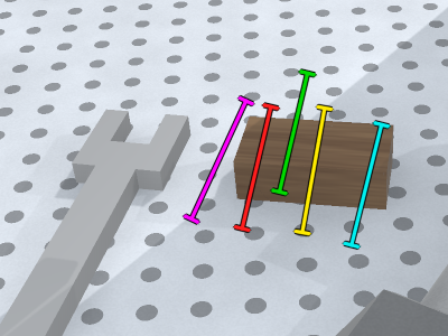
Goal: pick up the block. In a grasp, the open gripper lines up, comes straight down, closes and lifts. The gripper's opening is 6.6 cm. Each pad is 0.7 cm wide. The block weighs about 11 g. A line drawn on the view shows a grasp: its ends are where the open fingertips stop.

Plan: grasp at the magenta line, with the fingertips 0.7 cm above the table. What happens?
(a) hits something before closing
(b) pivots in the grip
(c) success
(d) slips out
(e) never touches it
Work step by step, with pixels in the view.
Open fingertips: (191, 219) and (246, 100)
Way in: clear.
Between the pads: nothing. They close 0.4 cm to the side of it.
Answer: e
